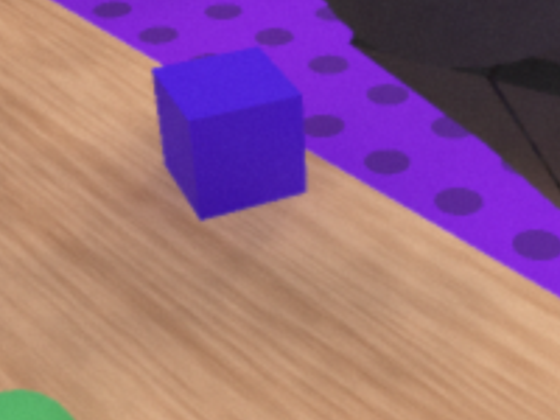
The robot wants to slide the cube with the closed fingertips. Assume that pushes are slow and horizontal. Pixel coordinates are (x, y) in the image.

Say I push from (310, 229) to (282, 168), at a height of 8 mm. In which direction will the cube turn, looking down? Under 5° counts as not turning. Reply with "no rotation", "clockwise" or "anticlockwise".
anticlockwise
